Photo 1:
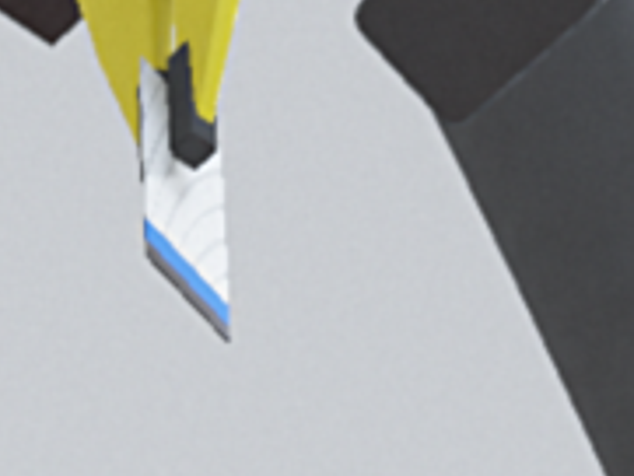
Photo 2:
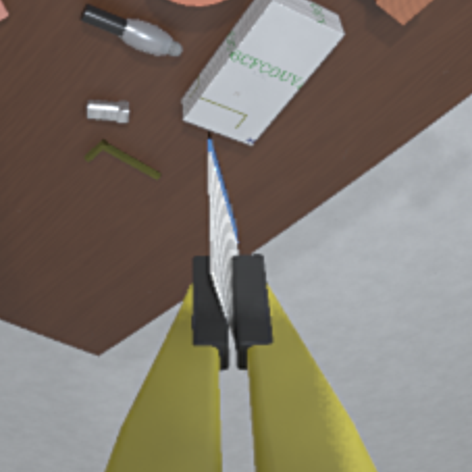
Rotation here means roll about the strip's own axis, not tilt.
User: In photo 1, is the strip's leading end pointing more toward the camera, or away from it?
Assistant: toward
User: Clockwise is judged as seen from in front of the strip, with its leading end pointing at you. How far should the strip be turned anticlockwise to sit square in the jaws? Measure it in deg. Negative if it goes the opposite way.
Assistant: 13
